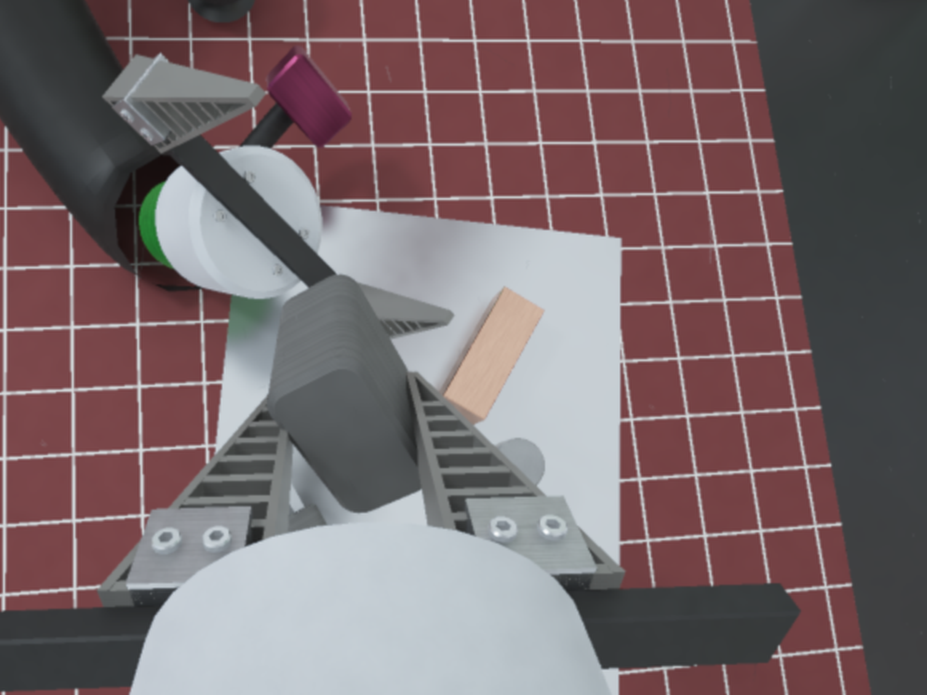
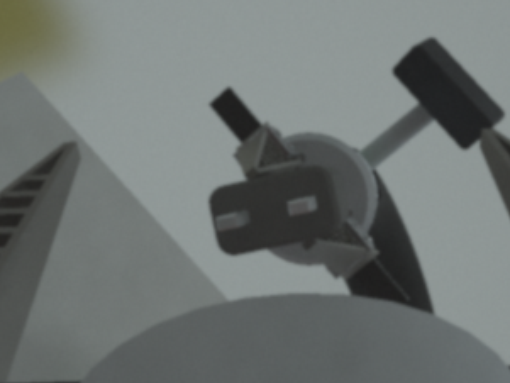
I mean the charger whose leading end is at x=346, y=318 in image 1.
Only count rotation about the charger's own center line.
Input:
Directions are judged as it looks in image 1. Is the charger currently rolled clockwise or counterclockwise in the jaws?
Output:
counterclockwise
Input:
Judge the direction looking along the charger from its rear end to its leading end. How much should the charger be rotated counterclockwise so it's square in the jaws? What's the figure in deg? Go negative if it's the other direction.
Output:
-28
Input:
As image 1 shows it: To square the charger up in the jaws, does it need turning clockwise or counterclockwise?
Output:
clockwise
